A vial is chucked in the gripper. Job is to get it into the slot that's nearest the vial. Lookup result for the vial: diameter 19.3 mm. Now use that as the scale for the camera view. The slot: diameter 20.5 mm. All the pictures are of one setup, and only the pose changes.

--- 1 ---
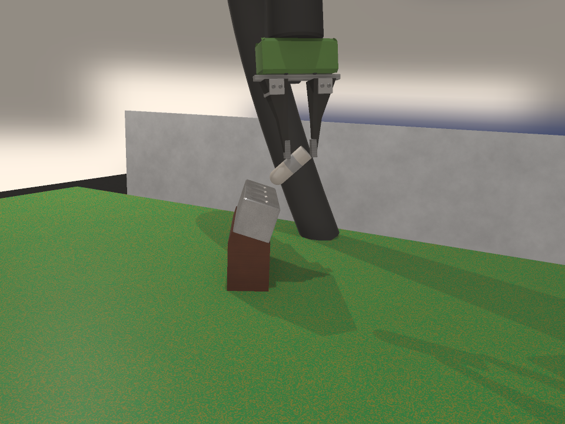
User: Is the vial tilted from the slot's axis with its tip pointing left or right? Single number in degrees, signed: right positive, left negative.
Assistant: -29
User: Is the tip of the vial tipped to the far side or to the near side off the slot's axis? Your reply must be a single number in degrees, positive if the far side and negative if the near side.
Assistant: 5
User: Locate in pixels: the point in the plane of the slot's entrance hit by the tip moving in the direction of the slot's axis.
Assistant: [265, 200]
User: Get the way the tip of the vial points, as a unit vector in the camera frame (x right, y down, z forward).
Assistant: [-0.74, 0.63, 0.22]

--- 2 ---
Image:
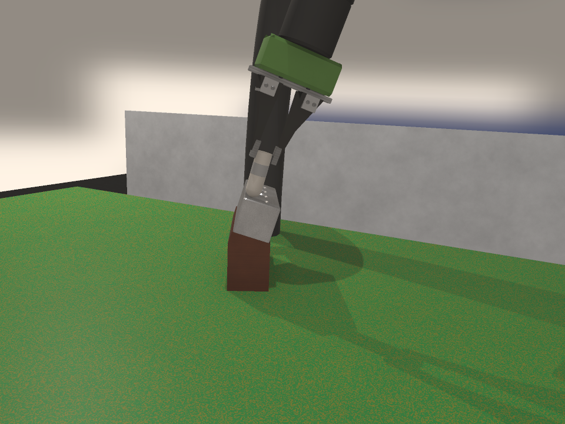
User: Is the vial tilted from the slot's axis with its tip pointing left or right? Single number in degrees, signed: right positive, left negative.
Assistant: 2
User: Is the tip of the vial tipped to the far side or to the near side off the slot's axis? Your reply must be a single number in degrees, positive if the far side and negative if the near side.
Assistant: 0
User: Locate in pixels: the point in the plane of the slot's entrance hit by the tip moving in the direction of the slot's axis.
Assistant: [251, 197]
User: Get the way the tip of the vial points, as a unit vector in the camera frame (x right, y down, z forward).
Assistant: [-0.29, 0.94, 0.20]

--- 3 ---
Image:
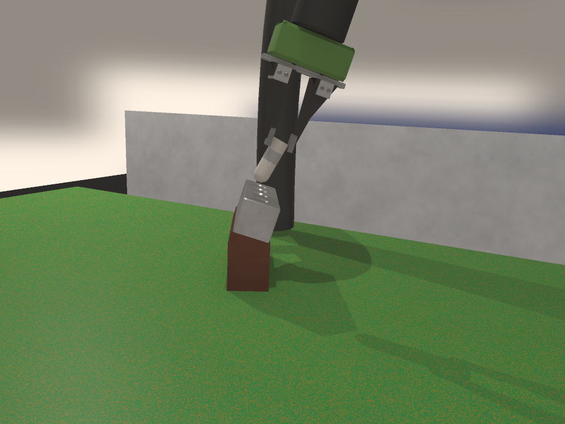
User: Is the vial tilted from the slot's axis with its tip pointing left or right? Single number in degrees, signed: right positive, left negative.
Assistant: -12
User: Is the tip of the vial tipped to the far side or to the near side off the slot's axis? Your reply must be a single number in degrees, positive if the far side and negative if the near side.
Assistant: -3
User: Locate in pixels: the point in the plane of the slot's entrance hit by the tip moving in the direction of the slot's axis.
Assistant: [252, 197]
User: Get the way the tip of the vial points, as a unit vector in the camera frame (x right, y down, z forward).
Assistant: [-0.51, 0.85, 0.13]

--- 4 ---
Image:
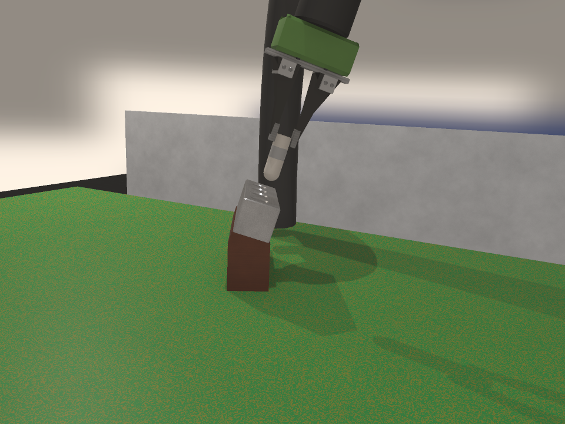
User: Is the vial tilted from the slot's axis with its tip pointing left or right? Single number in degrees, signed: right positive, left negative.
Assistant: 1
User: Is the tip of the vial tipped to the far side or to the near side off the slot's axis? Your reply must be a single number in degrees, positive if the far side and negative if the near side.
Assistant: 0
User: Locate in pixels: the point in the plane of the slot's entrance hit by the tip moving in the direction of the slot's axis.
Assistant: [262, 200]
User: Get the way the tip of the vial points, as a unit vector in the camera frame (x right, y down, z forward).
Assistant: [-0.31, 0.93, 0.19]

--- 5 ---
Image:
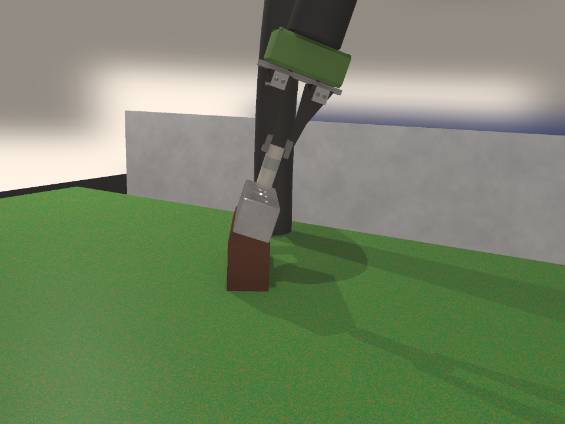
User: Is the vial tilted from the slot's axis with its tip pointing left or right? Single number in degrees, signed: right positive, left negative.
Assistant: 0
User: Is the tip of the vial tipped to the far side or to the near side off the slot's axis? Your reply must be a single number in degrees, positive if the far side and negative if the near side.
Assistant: 0
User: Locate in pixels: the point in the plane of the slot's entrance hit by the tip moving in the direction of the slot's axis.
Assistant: [259, 199]
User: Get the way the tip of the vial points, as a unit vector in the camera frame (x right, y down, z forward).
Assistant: [-0.32, 0.93, 0.19]

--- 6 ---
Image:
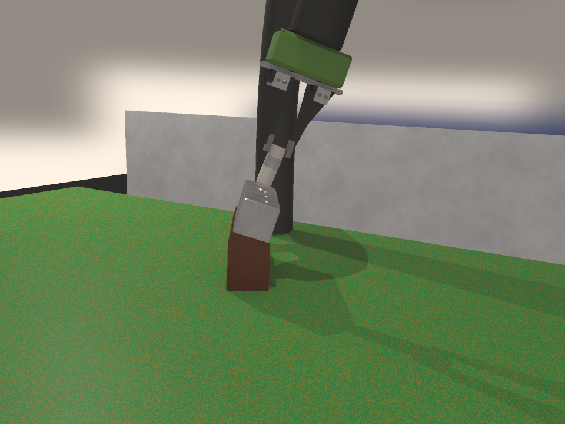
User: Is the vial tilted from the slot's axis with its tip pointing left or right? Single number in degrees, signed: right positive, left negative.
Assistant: -4
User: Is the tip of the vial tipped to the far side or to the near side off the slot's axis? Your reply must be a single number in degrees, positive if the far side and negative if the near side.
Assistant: -4
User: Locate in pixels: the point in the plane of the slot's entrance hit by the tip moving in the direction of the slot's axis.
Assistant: [258, 198]
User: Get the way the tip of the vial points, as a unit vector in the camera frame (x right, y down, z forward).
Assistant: [-0.39, 0.91, 0.12]

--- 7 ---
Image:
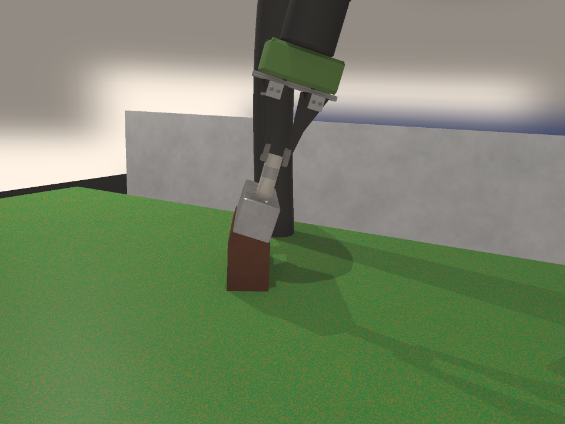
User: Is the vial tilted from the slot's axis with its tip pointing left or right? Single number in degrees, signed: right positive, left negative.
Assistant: 3
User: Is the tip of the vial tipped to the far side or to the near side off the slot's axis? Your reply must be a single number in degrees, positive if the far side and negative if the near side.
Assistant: 0
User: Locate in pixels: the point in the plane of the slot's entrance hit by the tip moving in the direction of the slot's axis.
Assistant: [262, 200]
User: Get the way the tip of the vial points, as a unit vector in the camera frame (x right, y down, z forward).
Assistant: [-0.28, 0.94, 0.19]
